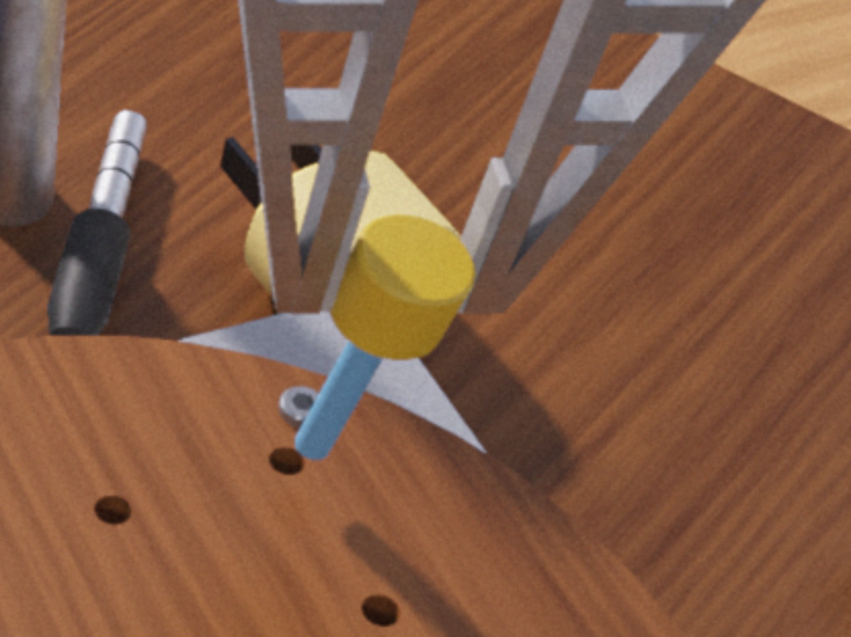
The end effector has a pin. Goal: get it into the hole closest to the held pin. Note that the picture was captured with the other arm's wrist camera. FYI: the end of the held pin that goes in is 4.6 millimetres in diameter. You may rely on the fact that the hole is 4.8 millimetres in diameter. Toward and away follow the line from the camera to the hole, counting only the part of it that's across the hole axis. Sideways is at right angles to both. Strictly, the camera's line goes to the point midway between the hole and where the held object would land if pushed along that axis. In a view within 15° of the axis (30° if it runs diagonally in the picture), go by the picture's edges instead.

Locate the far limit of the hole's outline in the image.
(291, 448)

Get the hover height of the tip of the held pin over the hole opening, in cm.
0.65

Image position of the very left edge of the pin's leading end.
(294, 440)

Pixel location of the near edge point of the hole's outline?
(282, 474)

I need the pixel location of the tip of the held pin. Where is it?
(311, 446)

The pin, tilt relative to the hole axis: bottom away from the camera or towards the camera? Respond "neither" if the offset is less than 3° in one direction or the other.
neither

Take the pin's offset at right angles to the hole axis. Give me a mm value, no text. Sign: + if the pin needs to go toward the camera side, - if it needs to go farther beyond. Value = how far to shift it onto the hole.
-2.1

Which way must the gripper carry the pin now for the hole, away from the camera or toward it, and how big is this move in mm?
Away from the camera, 2.1 mm.

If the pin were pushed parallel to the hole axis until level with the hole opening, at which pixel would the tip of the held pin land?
(301, 478)

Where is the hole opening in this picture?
(286, 461)

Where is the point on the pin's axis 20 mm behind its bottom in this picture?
(367, 347)

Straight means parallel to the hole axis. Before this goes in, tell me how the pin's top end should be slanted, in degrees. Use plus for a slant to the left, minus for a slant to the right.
+7°

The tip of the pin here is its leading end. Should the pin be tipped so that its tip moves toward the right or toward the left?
Its tip should move toward the right.

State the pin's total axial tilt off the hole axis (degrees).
7
